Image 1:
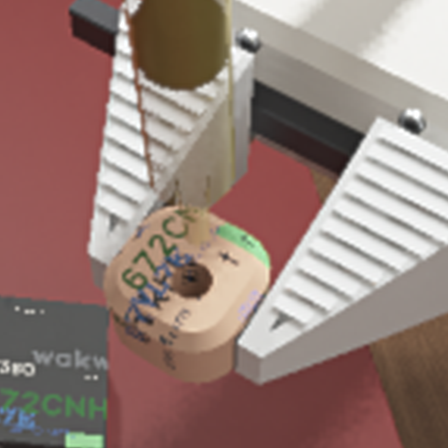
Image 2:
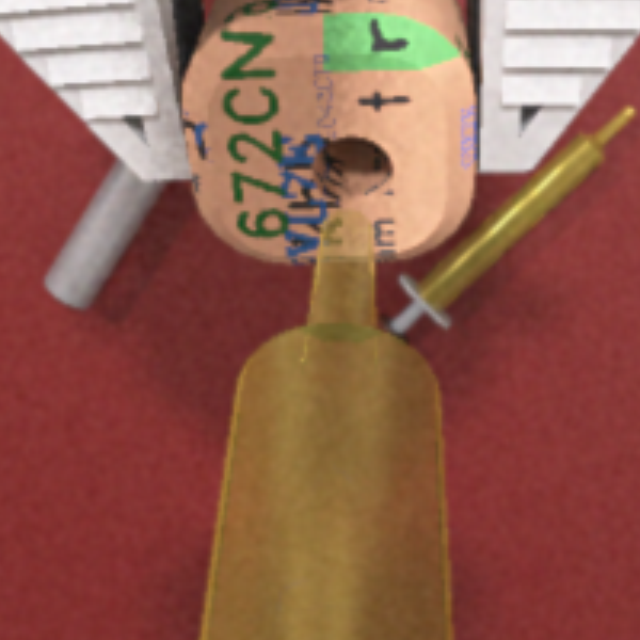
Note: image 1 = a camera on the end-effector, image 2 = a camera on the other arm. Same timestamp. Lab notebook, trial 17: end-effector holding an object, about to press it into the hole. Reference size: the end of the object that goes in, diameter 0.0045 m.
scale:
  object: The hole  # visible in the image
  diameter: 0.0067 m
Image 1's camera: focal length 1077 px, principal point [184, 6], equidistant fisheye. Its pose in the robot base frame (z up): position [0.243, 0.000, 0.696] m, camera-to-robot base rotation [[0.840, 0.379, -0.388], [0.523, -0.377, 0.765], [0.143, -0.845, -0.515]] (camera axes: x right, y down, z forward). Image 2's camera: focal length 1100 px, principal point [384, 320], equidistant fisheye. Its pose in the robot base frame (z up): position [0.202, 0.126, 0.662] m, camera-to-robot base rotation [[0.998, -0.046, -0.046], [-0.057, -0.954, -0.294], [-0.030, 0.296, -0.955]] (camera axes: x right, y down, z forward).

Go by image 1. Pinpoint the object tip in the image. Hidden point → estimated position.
[196, 235]
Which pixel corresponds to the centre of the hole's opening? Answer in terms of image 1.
[191, 280]
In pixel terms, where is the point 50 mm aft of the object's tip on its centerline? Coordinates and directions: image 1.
[178, 20]
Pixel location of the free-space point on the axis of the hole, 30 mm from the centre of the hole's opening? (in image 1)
[180, 182]
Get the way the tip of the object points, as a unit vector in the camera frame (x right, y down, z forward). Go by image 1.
[0.05, 0.65, 0.76]
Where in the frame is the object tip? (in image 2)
[346, 230]
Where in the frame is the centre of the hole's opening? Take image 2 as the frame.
[352, 172]
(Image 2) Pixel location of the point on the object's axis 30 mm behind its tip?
[330, 561]
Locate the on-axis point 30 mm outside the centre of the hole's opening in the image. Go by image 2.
[337, 431]
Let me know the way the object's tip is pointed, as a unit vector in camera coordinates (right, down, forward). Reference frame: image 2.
[0.00, -0.62, 0.79]
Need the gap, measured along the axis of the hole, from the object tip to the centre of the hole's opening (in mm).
11.9 mm
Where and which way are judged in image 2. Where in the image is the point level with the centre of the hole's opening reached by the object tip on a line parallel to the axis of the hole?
[352, 148]
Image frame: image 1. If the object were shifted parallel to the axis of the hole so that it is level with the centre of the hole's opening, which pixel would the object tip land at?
[200, 270]
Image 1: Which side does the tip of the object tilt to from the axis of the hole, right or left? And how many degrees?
0 deg
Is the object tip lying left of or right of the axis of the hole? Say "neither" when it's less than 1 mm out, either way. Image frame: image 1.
right
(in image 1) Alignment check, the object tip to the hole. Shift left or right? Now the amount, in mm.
left, 1.5 mm
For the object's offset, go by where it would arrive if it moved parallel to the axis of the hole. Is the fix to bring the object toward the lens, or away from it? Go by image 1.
Toward the lens, 1.7 mm.
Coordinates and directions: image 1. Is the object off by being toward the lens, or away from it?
Away from the lens, 1.7 mm.
